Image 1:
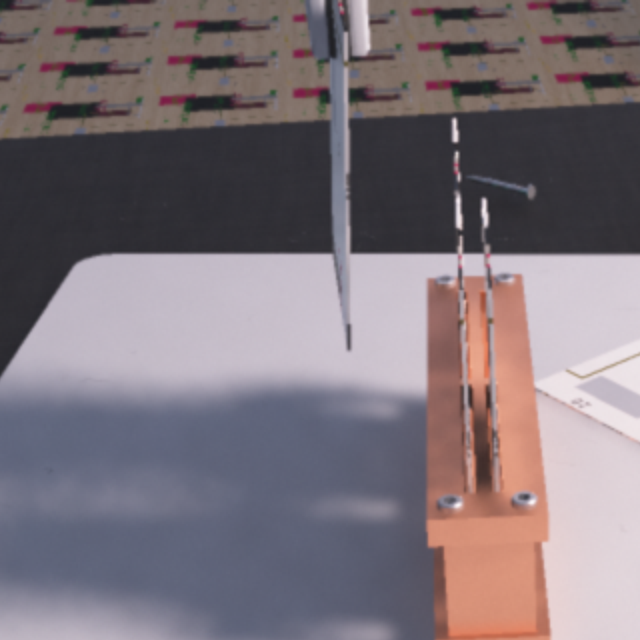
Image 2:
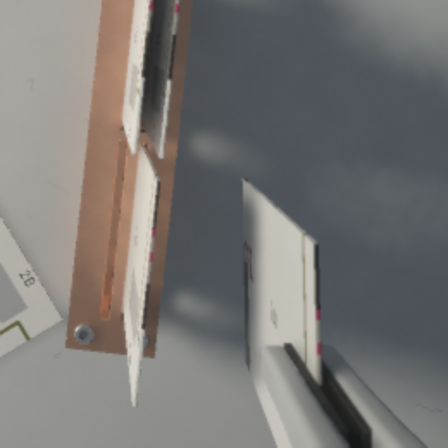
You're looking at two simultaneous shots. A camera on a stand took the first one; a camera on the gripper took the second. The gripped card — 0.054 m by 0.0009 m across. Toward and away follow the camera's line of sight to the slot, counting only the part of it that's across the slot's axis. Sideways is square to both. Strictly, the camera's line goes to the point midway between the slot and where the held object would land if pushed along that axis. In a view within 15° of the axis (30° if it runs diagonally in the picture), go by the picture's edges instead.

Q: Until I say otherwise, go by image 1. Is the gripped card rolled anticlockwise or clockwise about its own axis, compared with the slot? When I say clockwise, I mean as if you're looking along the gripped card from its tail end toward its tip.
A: anticlockwise
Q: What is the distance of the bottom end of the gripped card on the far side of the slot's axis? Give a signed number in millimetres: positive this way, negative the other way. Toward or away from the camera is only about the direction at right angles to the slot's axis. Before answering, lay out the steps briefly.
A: Image 1: tip at [341, 303], slot at [487, 331]
Image 2: tip at [245, 269], slot at [114, 230]
Let g be the gap along the axis, d the offset away from image 1's camera, and s the offset to the right in image 1
s ≈ -39.8 mm
In image 1 it looks 9.3 mm out along the axis: 0.9 g + 0.43 d + 0.02 s = 9.3
In image 2 it looks 14.5 mm out along the axis: 0.27 g + 0.95 d - 0.16 s = 14.5
Solving: g = 8.2 mm, d = 6.2 mm
Answer: +6.2
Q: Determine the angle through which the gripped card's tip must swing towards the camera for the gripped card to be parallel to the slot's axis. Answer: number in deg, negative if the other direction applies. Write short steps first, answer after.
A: Tip at [341, 303]
50 mm back along its center line: [339, 131]
If it were straight, that would be at [325, 126]
The difference has a component of 4.0 px nearer to the camera
At about 1.29 px/mm, that's 4.0 / 1.29 = 3.1 mm
Its tail end leans asin(3.1 / 50) = 4° that way, so its tip points further from the camera
Answer: +4
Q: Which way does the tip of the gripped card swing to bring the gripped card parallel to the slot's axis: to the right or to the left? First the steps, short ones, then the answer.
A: Tip at [341, 303]
50 mm back along its center line: [339, 131]
If it were straight, that would be at [325, 126]
The difference has a component of 13.6 px to the right
At about 3.85 px/mm, that's 13.6 / 3.85 = 3.5 mm
Its tail end leans asin(3.5 / 50) = 4° that way, so its tip points to the left
Answer: right
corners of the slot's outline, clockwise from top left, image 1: [480, 290], [489, 290], [495, 377], [485, 377]
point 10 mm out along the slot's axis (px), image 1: [486, 298]
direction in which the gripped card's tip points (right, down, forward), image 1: [-0.06, 0.79, 0.61]
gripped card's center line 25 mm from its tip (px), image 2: [259, 294]
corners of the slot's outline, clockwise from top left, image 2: [119, 141], [127, 142], [108, 319], [100, 318]
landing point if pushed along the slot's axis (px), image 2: [239, 260]
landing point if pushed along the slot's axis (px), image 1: [344, 330]
